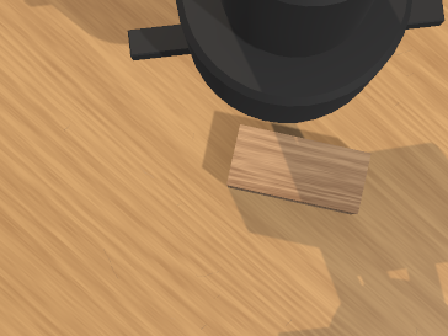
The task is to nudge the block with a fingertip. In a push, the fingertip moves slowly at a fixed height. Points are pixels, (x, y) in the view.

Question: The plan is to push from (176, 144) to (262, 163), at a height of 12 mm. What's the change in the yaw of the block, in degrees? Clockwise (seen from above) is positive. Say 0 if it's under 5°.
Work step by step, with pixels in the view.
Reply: In the view, it goes mostly right.
The center of mass is at (296, 170).
The push's line passes through the center of mass.
Pushing right, through the center of mass, slides it with almost no turn.
Answer: 0
